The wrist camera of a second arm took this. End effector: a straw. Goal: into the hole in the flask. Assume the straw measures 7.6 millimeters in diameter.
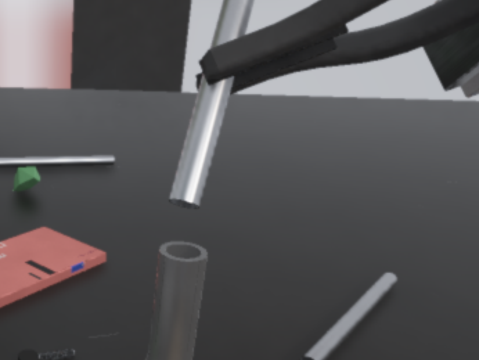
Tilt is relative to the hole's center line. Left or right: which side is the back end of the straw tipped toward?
Right
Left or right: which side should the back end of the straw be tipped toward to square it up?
Left
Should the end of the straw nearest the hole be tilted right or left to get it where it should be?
right
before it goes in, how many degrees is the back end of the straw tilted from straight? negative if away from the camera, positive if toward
-33°
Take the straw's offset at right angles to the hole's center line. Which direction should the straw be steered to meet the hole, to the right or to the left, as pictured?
It should be steered to the right.
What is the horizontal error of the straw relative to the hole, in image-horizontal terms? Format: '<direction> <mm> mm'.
left 1.3 mm
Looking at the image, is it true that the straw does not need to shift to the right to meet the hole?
No
